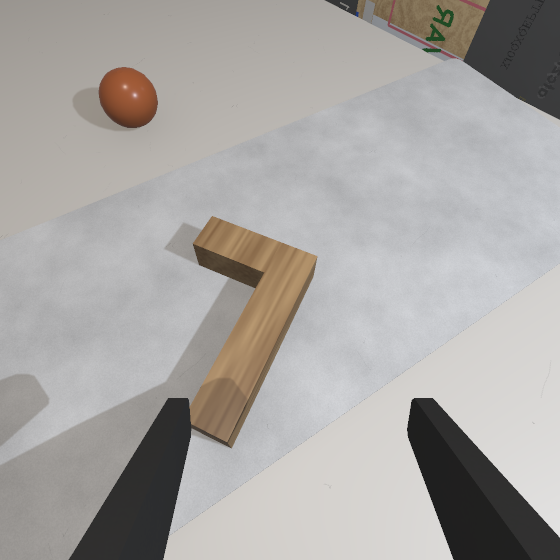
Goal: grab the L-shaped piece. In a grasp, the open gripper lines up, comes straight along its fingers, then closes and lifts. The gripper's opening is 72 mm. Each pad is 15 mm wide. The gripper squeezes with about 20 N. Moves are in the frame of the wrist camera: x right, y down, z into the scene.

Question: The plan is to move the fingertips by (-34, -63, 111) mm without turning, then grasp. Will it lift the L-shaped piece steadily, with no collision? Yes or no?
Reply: No
